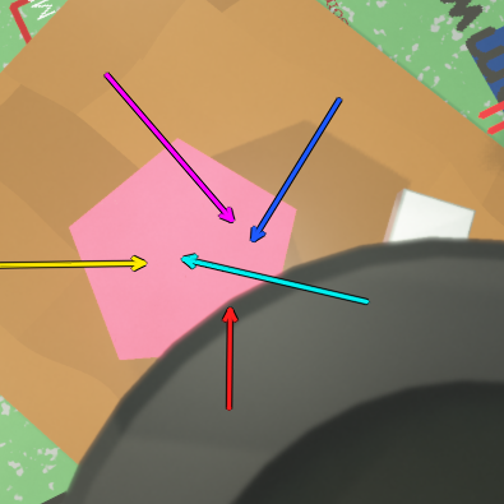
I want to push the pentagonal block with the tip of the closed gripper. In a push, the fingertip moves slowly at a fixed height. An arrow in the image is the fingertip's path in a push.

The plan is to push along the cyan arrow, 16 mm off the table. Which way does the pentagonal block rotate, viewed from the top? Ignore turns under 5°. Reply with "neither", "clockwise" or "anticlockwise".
neither
